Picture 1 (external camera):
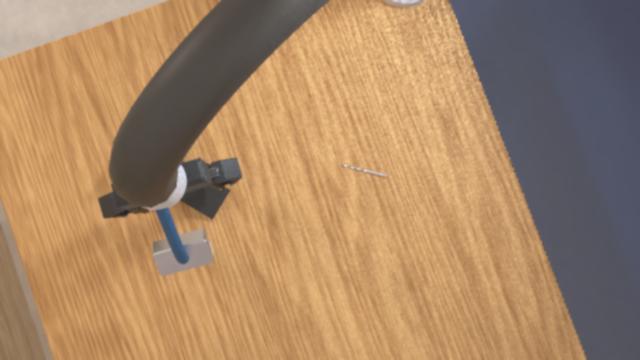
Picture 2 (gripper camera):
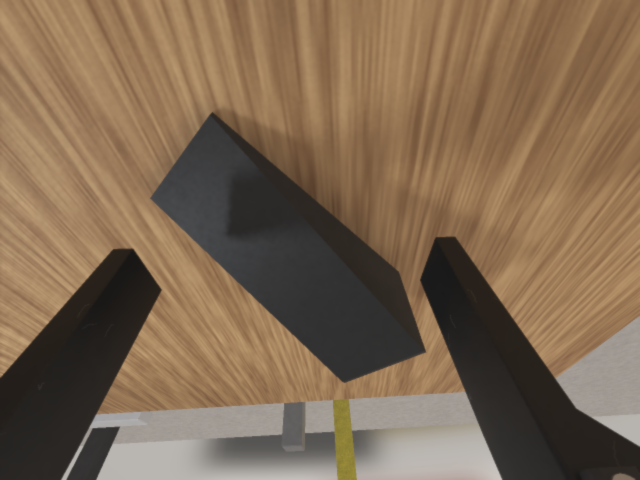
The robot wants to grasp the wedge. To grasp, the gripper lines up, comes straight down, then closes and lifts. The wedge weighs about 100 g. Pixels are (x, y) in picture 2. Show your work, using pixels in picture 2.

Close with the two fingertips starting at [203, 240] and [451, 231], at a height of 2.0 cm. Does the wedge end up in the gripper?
Way in: clear.
The fingers overlap it by 0.7 cm from their tips.
They meet a corner or a slope.
That's too steep for friction to hold.
Answer: No
